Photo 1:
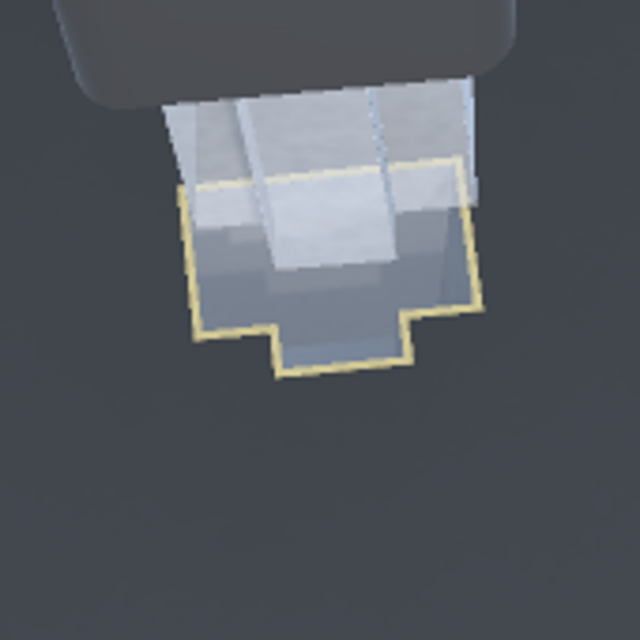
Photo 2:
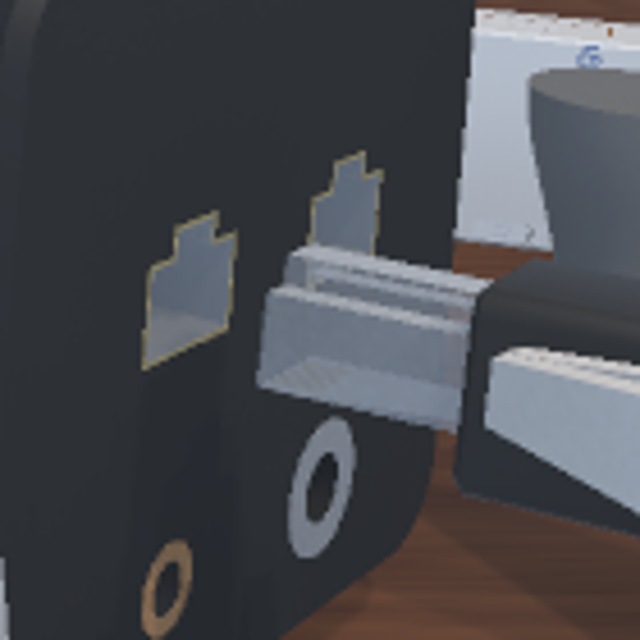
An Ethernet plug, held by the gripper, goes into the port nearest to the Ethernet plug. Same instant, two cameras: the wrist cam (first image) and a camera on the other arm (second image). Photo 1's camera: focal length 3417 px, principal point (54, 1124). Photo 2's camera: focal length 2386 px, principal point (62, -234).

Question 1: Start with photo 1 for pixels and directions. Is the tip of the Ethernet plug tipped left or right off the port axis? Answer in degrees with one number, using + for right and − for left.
+7.4
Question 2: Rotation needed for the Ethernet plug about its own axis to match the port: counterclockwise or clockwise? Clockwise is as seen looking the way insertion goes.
counterclockwise
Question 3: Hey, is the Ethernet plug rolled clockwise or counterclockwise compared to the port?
clockwise
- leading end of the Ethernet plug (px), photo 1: (334, 149)
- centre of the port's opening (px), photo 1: (329, 248)
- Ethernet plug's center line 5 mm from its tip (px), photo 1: (322, 83)
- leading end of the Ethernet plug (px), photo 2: (287, 324)
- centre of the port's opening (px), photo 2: (190, 298)
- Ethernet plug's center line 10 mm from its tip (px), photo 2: (422, 354)
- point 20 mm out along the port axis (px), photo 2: (440, 366)
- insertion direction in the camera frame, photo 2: [-0.84, -0.11, 0.54]
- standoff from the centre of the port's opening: 8.1 mm
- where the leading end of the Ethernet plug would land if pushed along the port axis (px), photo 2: (190, 297)
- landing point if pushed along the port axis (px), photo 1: (329, 249)
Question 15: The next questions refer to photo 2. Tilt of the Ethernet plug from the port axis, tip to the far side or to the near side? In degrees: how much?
near side, 7.1°
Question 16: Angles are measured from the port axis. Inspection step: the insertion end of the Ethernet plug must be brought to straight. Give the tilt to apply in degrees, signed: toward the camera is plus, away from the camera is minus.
-7.1°
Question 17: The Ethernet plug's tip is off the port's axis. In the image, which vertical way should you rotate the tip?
Up
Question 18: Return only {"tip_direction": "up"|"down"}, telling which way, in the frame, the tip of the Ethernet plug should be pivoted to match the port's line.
{"tip_direction": "up"}
